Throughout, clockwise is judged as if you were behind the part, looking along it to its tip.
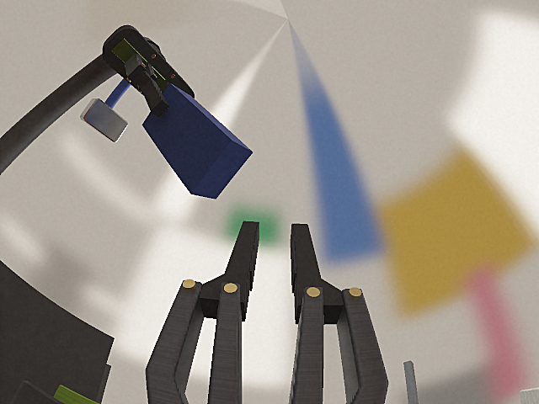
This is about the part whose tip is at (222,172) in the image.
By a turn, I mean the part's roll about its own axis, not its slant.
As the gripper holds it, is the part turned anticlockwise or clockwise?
clockwise
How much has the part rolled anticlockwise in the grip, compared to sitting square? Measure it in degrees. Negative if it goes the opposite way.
-11
